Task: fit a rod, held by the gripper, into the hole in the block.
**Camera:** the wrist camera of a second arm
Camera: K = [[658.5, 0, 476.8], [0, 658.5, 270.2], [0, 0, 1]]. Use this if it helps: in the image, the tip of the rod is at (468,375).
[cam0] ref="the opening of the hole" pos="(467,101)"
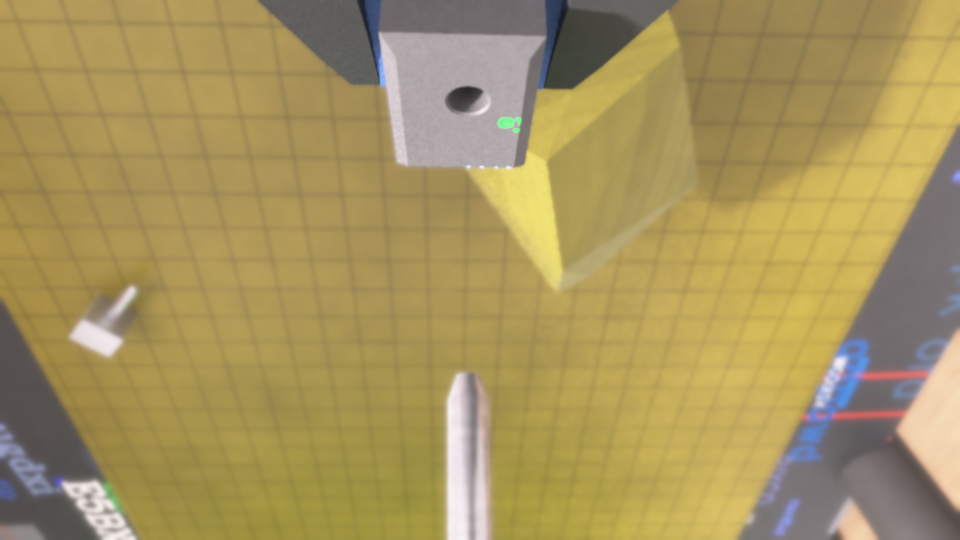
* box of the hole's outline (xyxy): [447, 87, 488, 114]
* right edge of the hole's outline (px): (488,101)
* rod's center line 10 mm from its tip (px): (469,476)
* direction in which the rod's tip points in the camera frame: [-0.02, -0.93, 0.38]
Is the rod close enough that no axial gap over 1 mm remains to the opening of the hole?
no
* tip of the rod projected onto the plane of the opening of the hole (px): (470,147)
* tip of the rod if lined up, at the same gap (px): (465,350)
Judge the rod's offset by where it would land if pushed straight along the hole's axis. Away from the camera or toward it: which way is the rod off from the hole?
away
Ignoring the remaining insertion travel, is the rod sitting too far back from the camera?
Yes.
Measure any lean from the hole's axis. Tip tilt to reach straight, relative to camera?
2° away from the camera.
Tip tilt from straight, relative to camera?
2° toward the camera.
